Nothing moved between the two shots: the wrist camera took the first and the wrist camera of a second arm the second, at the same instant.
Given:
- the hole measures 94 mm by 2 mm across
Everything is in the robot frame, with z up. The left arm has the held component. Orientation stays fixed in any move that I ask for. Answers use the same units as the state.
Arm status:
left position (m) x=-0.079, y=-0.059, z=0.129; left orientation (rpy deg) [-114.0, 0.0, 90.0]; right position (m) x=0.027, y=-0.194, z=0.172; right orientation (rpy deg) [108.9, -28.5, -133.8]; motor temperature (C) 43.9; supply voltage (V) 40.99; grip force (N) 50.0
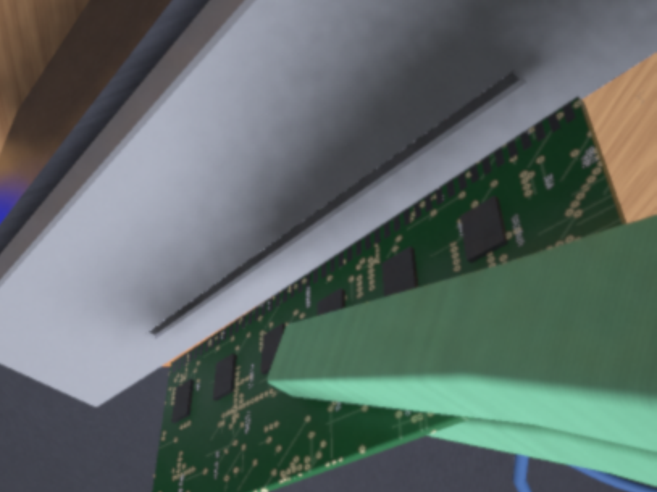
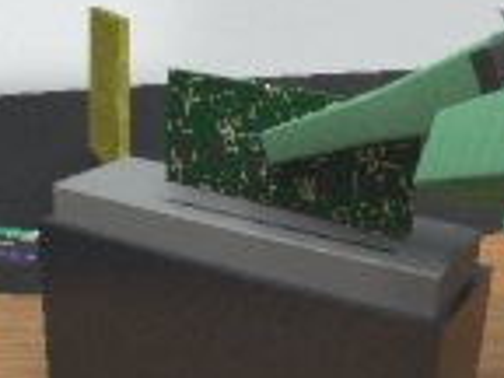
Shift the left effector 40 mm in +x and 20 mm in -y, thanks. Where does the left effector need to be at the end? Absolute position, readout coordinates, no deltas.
x=-0.039, y=-0.079, z=0.129
